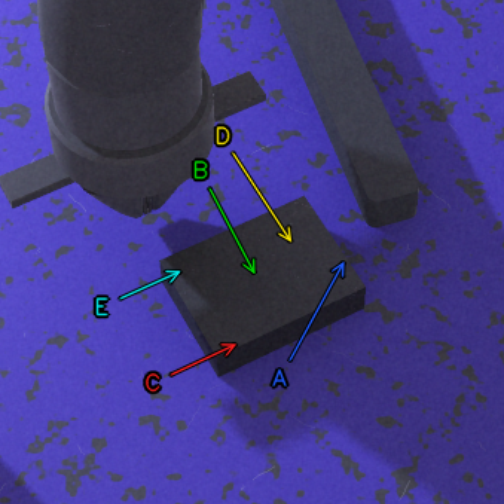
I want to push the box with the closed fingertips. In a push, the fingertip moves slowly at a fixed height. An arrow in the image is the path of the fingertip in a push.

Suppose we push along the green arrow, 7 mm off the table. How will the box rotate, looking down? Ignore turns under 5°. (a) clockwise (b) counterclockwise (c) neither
c
